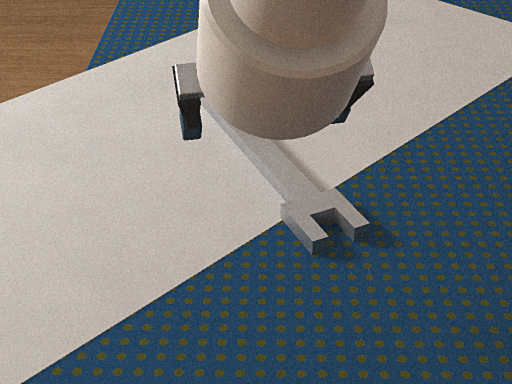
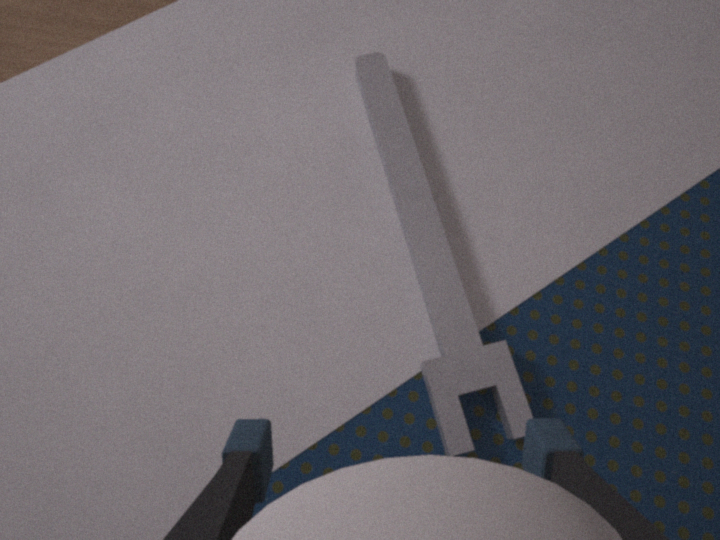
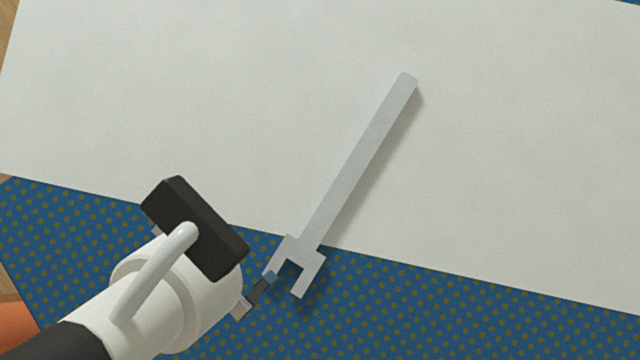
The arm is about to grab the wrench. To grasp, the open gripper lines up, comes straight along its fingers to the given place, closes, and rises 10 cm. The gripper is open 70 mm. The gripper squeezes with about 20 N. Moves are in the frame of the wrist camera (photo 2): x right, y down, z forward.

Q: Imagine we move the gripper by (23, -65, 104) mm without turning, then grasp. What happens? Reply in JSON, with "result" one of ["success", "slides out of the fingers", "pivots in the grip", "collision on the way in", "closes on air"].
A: {"result": "closes on air"}

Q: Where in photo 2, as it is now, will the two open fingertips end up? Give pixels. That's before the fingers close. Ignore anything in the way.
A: (357, 237) and (499, 237)

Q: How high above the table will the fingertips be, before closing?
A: 20 mm
